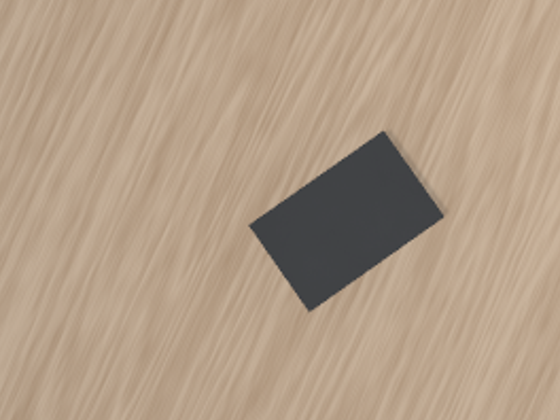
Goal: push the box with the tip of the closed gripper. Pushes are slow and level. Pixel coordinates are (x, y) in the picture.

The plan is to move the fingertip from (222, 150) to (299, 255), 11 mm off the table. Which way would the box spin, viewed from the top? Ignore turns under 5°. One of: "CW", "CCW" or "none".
CCW

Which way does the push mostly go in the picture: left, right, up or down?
down
